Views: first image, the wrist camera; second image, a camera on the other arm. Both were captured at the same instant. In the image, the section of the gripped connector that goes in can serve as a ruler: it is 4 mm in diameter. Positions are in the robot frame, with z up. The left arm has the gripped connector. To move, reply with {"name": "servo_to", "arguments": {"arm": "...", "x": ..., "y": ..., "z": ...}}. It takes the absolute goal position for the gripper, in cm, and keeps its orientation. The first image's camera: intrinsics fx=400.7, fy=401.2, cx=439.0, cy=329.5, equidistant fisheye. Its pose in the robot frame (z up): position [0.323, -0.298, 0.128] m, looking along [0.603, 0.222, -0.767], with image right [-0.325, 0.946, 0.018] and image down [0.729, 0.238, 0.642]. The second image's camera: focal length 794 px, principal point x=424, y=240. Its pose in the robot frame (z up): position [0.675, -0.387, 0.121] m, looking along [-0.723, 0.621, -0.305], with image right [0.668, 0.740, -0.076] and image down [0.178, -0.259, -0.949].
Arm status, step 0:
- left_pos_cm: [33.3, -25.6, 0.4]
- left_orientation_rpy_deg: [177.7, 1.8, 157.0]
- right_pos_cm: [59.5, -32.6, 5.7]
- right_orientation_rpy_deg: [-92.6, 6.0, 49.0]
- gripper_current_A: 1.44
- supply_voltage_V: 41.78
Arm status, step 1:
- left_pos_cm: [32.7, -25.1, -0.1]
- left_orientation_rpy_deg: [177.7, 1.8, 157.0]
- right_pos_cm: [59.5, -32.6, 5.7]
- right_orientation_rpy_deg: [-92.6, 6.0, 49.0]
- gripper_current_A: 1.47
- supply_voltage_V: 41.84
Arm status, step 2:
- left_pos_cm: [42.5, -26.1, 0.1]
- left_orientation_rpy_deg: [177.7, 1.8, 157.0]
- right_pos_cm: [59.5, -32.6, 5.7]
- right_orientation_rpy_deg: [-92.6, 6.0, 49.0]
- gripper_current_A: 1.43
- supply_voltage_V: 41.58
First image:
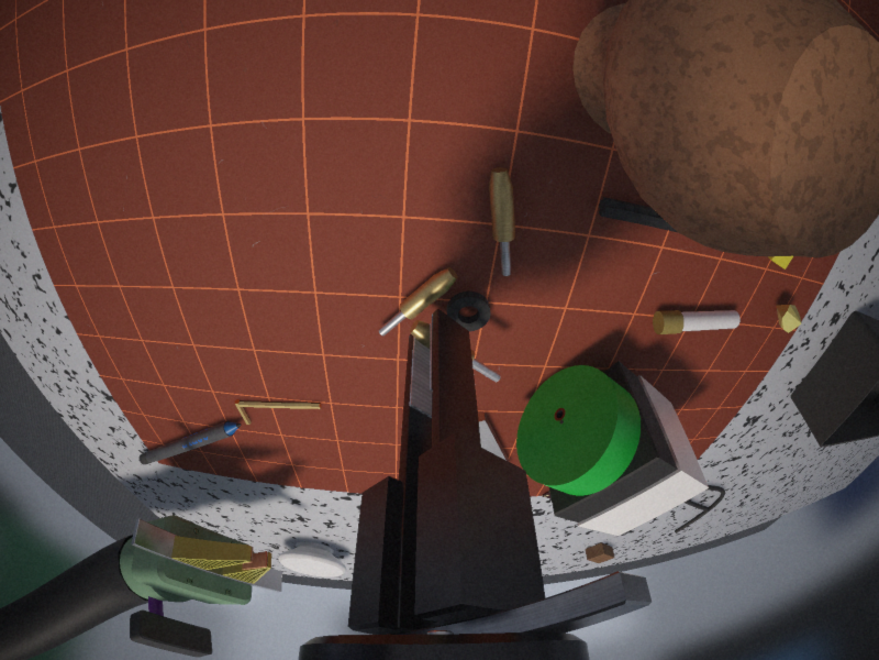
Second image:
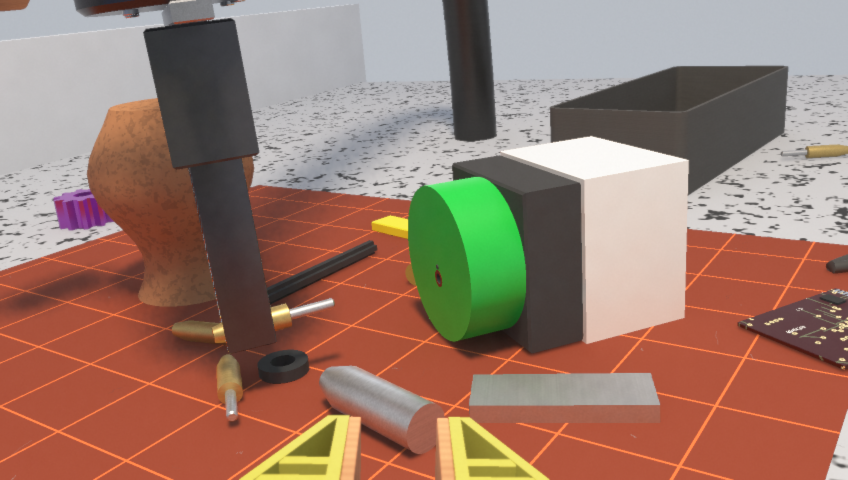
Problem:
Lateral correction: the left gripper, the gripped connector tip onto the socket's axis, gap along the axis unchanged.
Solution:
{"name": "servo_to", "arguments": {"arm": "left", "x": 42.5, "y": -26.1, "z": 0.2}}
